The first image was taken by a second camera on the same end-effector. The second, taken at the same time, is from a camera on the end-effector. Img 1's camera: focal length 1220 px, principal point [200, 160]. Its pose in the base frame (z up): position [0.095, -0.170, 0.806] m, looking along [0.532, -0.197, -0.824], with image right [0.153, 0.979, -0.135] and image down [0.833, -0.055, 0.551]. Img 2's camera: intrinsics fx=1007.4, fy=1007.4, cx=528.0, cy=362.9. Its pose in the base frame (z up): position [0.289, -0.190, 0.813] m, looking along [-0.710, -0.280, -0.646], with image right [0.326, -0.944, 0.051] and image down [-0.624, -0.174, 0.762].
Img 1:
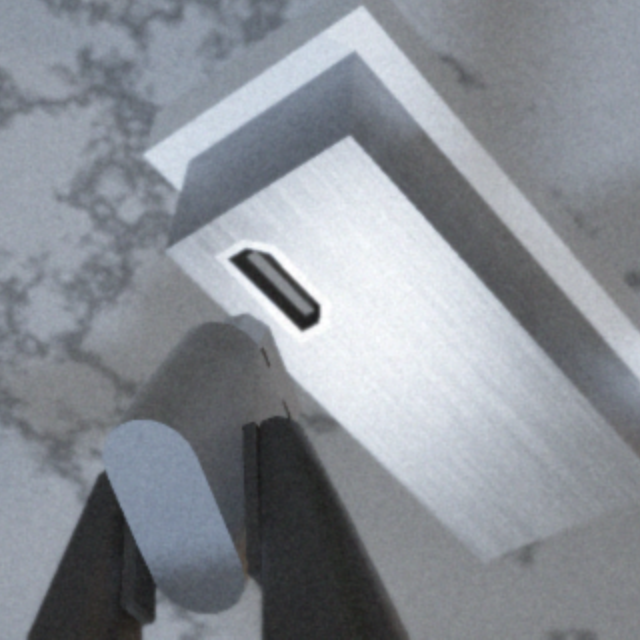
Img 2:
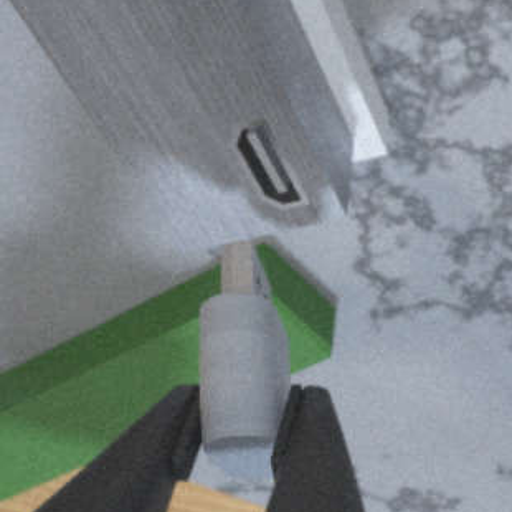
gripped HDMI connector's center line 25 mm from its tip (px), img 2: [248, 434]
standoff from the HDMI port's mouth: 18 mm
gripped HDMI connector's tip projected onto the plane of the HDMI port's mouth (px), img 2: [260, 182]
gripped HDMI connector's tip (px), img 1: [267, 370]
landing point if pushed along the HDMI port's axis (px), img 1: [281, 267]
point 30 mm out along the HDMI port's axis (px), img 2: [239, 314]
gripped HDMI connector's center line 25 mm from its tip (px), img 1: [187, 497]
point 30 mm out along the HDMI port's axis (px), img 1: [256, 477]
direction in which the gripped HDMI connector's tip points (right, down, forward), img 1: [0.34, -0.30, 0.89]
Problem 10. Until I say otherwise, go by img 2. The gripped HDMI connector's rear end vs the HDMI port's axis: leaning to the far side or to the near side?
far side
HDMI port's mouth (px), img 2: [266, 167]
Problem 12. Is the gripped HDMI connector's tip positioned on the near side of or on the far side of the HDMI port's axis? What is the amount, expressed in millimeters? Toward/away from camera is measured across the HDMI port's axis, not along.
far side, 3 mm
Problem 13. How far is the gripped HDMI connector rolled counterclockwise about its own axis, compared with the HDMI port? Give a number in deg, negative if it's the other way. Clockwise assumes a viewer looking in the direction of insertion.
-15
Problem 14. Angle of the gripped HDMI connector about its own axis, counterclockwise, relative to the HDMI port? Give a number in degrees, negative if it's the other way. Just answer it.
-15
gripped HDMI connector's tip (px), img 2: [245, 265]
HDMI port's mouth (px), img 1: [280, 287]
